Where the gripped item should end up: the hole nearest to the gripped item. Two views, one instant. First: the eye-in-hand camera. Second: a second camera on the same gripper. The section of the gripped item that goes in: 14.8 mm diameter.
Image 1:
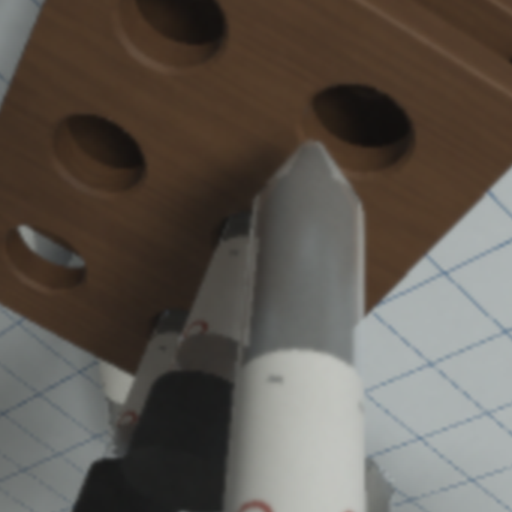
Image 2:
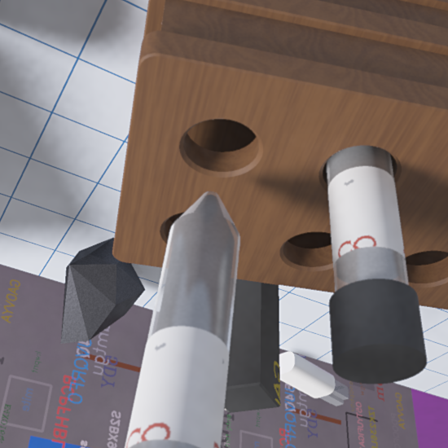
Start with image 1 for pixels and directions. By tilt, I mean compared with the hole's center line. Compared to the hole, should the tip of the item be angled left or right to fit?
Right.

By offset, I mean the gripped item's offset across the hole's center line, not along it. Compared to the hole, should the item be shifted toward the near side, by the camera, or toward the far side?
Toward the far side, 2 mm.

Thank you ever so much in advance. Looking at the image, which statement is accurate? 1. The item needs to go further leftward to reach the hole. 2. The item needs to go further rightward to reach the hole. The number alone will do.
2

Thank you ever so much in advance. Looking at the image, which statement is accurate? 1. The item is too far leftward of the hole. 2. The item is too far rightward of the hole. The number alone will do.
1

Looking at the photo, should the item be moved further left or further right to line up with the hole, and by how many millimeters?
Further right, 5 mm
